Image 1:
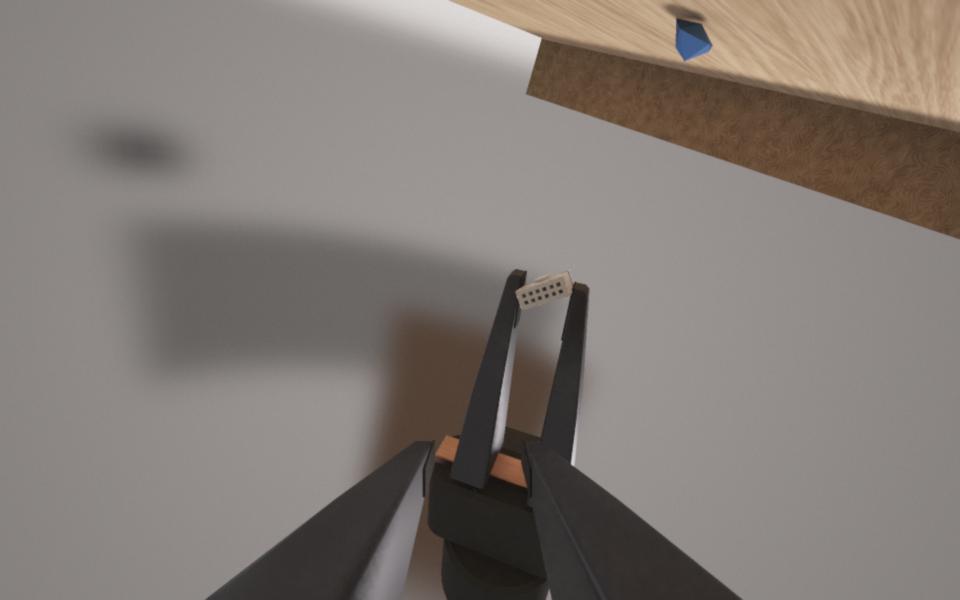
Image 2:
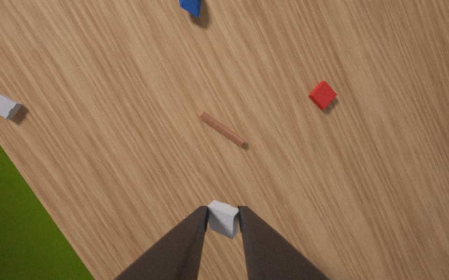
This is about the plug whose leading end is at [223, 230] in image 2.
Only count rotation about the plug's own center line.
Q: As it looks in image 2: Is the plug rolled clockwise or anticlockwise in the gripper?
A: clockwise

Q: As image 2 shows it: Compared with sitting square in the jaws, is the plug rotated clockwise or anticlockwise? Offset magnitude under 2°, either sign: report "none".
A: clockwise

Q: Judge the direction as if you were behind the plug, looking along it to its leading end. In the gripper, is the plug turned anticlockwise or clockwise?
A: clockwise

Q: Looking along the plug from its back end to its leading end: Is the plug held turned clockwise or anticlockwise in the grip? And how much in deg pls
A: 31° clockwise
